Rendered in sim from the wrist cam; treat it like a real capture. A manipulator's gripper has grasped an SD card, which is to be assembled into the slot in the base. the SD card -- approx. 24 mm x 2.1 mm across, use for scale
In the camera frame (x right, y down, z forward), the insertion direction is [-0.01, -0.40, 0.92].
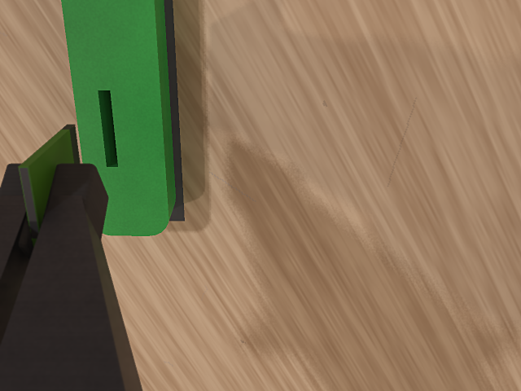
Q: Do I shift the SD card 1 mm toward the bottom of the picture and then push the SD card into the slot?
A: No. That move goes the wrong way. Shift the SD card 1 mm toward the top of the picture. Then push it straight in.
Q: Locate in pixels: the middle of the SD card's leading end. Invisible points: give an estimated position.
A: (77, 167)
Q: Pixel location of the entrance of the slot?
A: (108, 129)
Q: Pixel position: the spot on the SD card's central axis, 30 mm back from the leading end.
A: (35, 214)
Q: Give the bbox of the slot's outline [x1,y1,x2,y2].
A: [97, 90, 118, 167]
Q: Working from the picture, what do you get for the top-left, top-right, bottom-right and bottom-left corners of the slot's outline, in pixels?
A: (97, 90), (110, 90), (118, 167), (106, 167)
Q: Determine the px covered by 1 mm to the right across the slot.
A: 3.1
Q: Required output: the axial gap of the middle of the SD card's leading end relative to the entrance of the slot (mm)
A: 32 mm
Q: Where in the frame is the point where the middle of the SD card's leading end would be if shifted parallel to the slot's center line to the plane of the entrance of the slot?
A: (106, 132)
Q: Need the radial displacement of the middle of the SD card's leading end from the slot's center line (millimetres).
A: 1 mm
